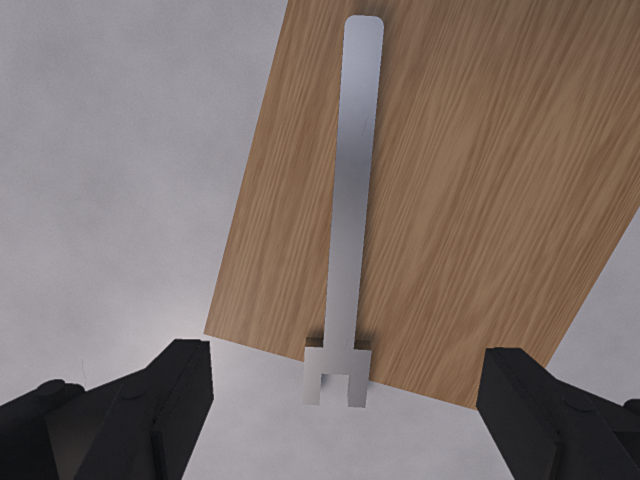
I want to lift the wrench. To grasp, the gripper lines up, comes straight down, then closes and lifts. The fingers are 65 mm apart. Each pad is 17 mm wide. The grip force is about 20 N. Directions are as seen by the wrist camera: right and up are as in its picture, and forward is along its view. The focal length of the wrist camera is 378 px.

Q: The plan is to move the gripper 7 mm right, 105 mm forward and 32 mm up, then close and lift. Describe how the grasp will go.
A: The fingers miss it, and close on air.
